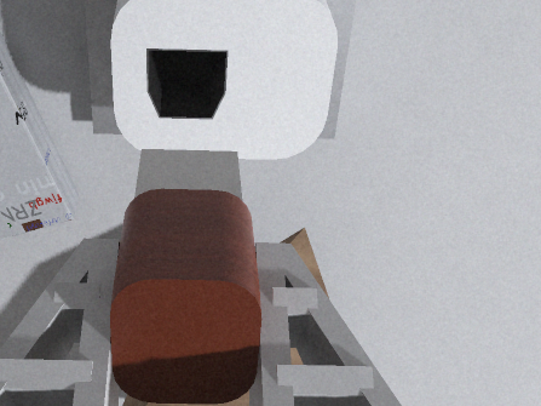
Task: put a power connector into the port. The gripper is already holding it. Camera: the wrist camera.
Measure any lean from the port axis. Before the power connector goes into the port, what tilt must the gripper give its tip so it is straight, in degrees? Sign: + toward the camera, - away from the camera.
+5°
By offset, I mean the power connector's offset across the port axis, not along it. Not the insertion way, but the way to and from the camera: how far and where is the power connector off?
2.6 mm too close to the camera
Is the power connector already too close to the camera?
Yes
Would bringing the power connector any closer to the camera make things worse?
Yes
